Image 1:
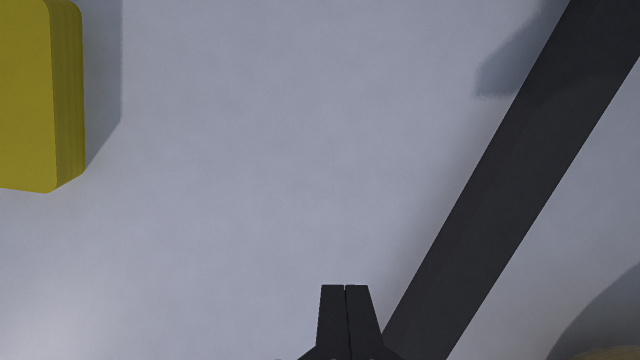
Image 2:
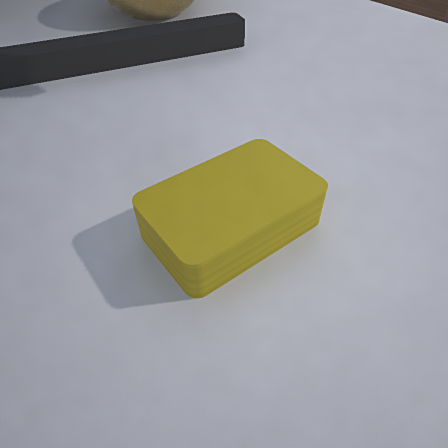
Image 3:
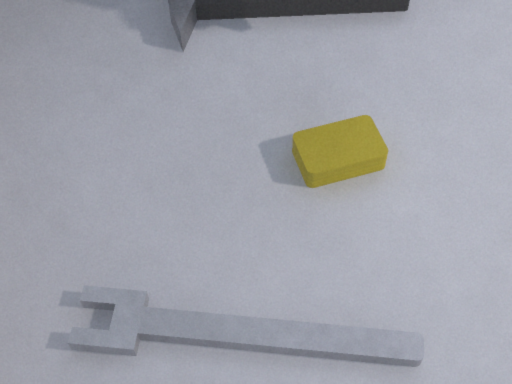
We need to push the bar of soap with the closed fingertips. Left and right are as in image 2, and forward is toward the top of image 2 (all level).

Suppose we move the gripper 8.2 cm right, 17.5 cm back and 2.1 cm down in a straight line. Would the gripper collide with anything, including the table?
No
